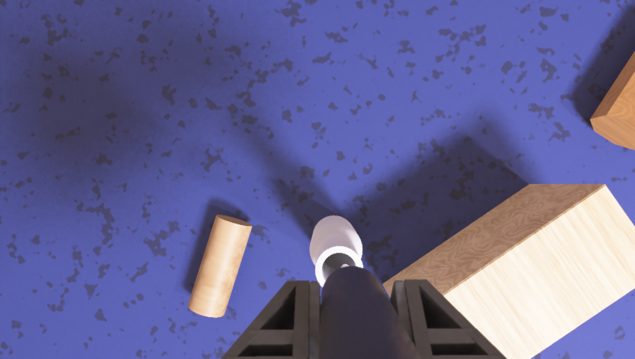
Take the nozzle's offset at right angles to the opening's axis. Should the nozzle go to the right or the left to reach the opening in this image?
The left
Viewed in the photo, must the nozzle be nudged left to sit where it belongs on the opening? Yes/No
Yes
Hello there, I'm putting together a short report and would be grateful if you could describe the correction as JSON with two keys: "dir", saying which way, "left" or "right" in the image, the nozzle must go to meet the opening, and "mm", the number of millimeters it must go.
{"dir": "left", "mm": 1}
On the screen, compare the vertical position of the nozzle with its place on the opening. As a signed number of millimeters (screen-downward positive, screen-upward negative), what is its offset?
-4 mm
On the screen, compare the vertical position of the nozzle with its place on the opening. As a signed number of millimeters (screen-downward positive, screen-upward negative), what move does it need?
+4 mm
